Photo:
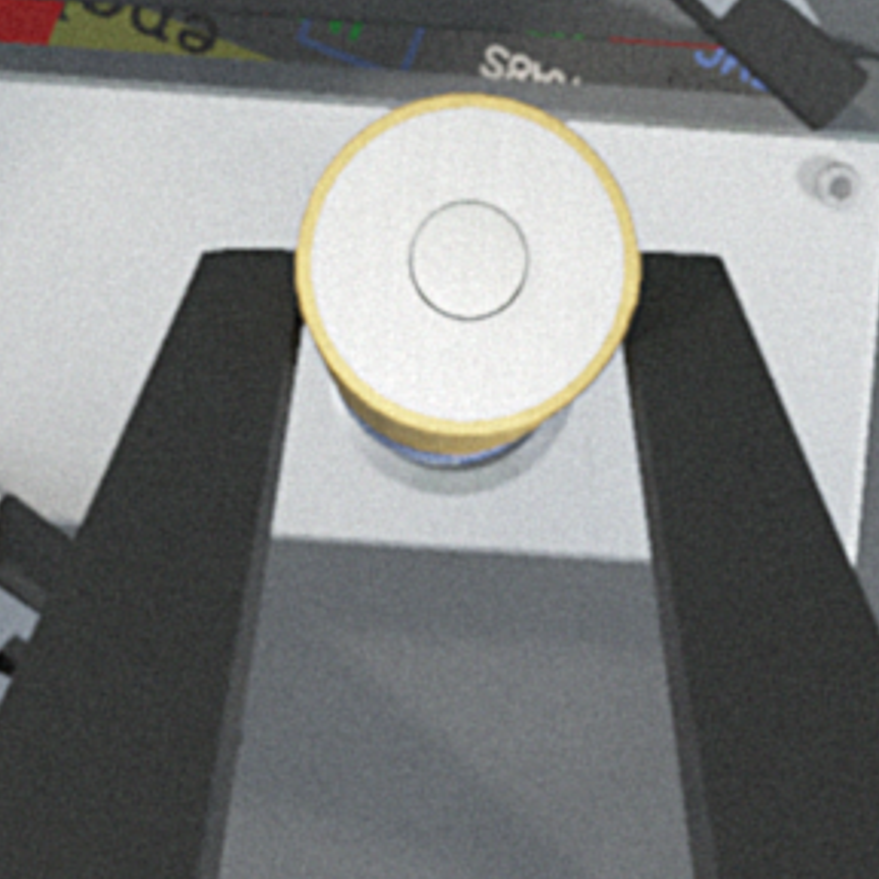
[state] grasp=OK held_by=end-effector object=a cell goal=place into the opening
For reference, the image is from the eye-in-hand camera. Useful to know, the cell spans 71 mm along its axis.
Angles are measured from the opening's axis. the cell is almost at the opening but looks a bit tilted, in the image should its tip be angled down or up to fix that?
its tip should be angled up.
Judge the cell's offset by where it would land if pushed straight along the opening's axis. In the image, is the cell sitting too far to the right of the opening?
No
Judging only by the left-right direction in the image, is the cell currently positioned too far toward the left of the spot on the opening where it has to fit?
Yes
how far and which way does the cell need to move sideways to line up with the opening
1 mm right
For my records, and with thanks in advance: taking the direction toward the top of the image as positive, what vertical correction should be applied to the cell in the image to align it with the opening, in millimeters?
-11 mm
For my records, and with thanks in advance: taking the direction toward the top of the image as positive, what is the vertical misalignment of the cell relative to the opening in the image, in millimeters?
+11 mm
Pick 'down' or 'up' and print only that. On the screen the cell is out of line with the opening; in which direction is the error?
up
